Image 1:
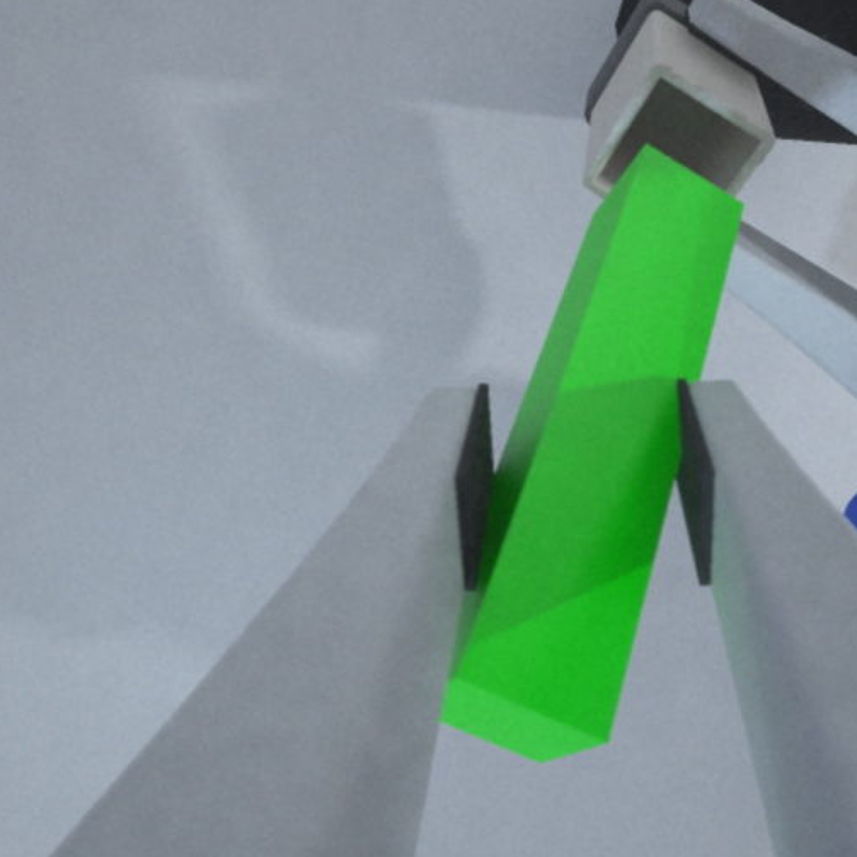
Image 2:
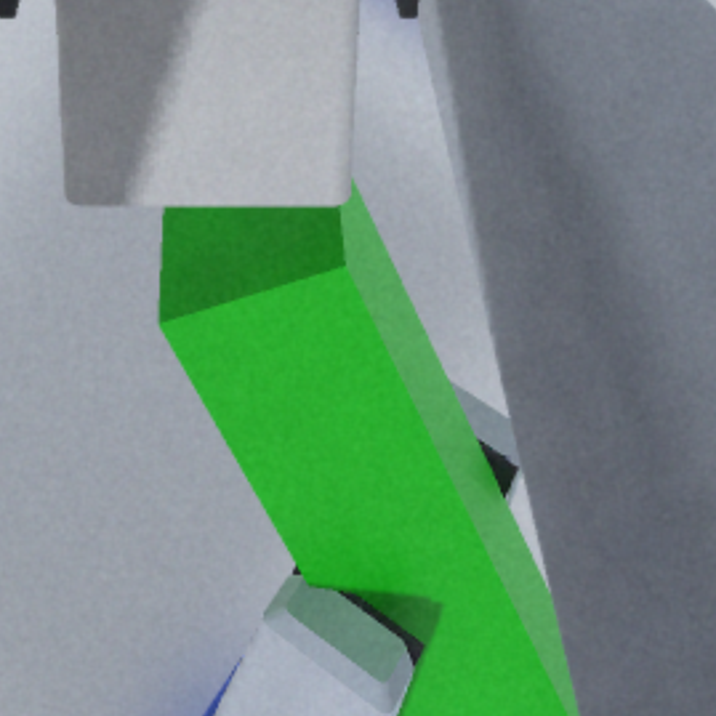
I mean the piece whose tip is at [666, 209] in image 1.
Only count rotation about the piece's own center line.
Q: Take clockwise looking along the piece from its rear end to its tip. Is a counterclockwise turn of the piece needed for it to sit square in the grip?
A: yes
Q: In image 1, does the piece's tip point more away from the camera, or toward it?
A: away
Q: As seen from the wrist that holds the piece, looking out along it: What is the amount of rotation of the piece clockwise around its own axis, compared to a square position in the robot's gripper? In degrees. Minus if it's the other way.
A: +27.7
